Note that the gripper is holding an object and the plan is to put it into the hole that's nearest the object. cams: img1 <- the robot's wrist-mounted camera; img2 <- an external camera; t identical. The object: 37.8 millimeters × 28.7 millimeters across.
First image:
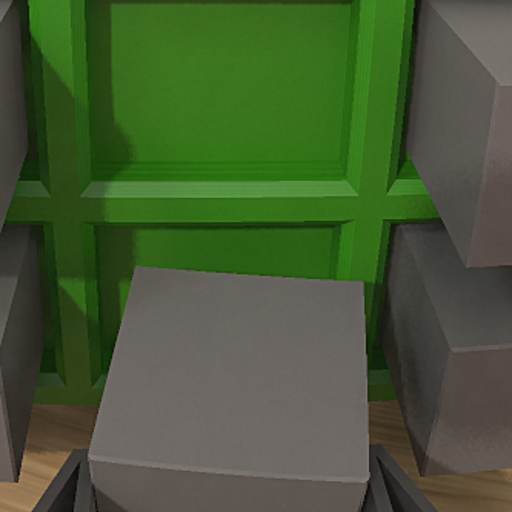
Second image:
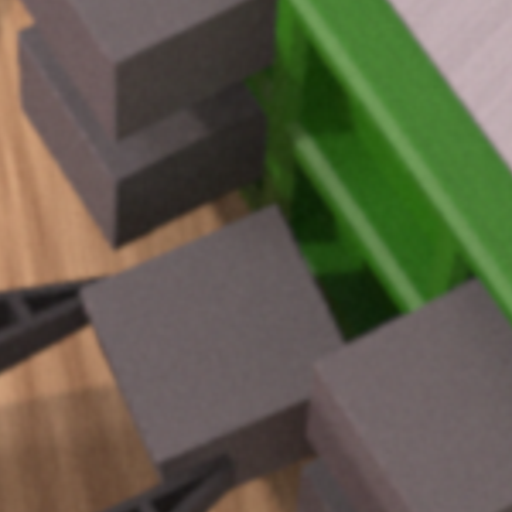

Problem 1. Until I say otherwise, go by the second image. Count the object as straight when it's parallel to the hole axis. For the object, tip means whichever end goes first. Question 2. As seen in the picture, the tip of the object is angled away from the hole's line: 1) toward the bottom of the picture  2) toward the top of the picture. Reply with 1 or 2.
1
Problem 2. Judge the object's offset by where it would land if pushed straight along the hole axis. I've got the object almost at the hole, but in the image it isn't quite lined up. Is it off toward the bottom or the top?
bottom
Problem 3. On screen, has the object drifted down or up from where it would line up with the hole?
Down
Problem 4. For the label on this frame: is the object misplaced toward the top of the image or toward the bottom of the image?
Bottom
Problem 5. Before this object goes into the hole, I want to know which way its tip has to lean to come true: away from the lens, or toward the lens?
Away from the lens
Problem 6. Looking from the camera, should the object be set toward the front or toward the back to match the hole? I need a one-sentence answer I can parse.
It should be set toward the back.
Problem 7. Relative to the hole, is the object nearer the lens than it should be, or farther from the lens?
Nearer
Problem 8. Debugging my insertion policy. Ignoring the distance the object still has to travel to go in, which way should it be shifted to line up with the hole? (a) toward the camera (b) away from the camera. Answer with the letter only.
b
